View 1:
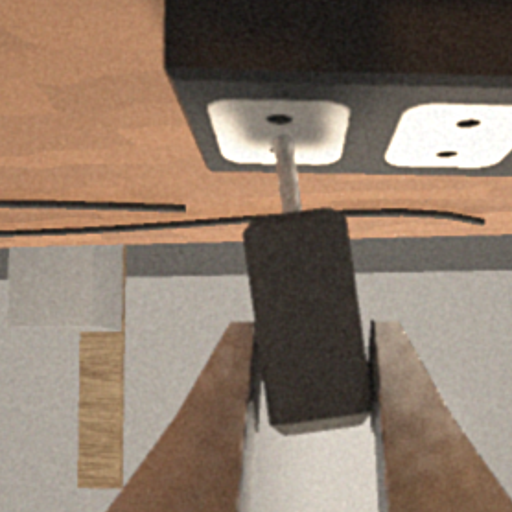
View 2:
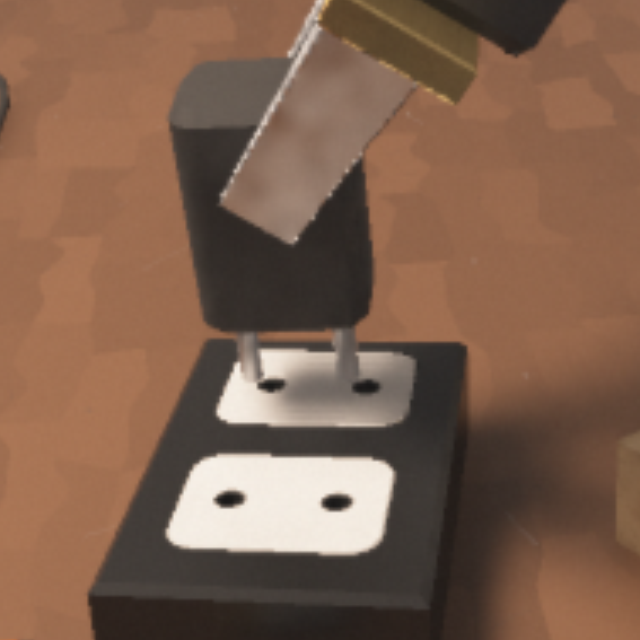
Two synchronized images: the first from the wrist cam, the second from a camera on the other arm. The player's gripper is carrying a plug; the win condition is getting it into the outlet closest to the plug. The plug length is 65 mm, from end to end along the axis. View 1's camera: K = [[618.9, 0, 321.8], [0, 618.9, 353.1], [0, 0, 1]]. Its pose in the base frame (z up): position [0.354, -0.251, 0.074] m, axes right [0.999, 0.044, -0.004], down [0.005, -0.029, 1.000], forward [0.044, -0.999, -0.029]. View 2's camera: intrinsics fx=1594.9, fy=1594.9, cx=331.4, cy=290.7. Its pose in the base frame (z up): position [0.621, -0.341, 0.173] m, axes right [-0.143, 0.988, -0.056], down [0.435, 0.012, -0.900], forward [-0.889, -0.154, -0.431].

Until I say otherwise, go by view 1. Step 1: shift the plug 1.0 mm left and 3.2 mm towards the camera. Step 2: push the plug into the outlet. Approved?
Not yet. Swing the plug's back end 8° left, pivoting on its tip. Twist it 3° clockwise, as seen from its back end. Then make that move, and guide it straight in.
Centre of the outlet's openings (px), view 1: [280, 136]
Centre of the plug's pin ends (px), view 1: [284, 152]
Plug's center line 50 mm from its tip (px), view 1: [314, 363]
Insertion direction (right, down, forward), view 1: [0.00, -1.00, 0.03]
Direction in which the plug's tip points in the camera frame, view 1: [-0.14, -0.99, 0.00]
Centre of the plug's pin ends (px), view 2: [301, 376]
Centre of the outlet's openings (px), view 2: [318, 386]
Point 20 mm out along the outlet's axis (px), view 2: [312, 294]
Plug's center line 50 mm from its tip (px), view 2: [270, 153]
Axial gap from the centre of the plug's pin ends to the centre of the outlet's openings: 2.5 mm
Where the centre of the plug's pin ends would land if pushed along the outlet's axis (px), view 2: [301, 388]
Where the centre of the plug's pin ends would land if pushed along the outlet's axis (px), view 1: [284, 141]
